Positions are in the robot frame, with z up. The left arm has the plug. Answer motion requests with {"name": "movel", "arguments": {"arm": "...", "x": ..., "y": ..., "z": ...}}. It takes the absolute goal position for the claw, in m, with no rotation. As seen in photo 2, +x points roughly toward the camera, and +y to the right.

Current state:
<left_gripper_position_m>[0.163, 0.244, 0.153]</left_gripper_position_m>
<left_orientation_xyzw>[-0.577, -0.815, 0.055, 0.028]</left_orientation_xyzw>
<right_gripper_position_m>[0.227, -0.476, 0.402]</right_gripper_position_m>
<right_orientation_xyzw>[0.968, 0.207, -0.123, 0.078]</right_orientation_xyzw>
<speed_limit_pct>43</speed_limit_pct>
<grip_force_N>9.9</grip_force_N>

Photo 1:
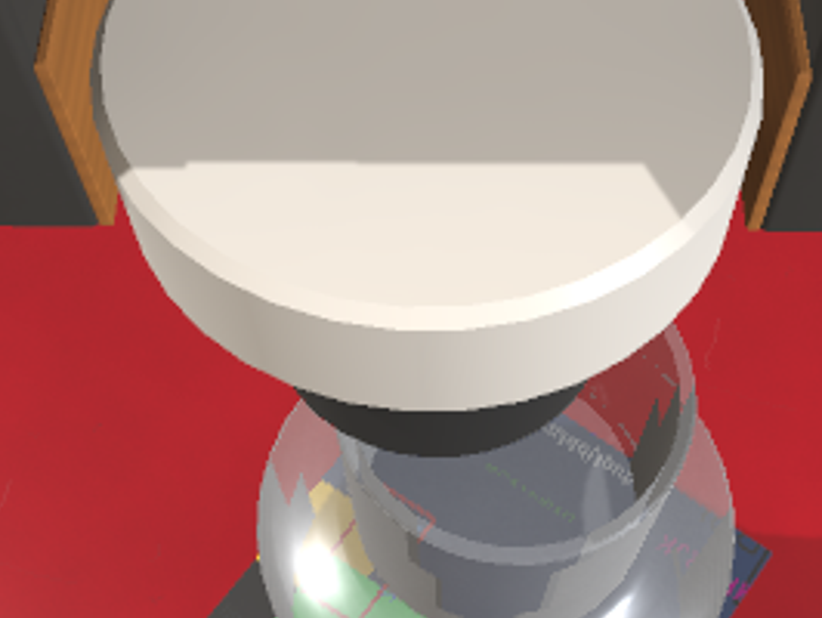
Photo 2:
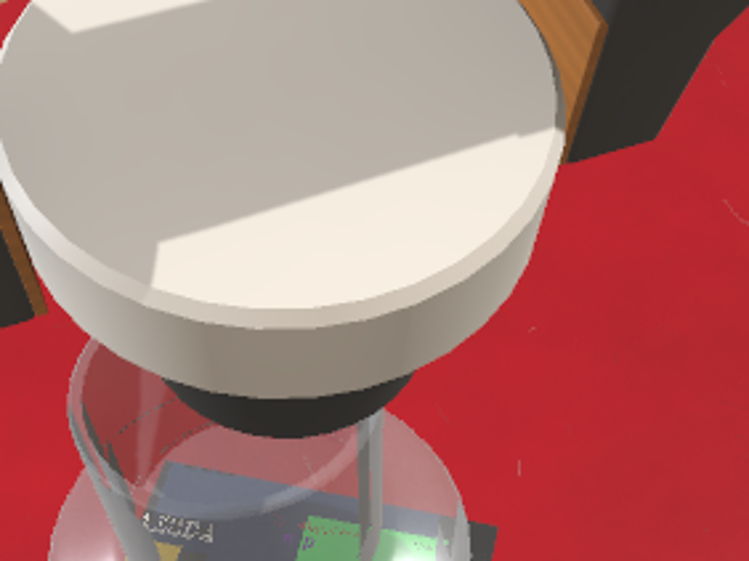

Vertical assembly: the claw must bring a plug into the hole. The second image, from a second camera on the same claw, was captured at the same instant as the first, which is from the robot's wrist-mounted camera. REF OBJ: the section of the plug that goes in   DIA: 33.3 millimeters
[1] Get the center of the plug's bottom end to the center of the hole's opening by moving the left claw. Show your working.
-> Now at [0.163, 0.244, 0.153]
Move by [0.000, -0.008, -0.011]
x: 0.163 + 0.000 = 0.163
y: 0.244 - 0.008 = 0.236
z: 0.153 - 0.011 = 0.142
So: {"name": "movel", "arguments": {"arm": "left", "x": 0.163, "y": 0.236, "z": 0.142}}
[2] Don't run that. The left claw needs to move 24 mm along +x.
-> {"name": "movel", "arguments": {"arm": "left", "x": 0.187, "y": 0.244, "z": 0.153}}
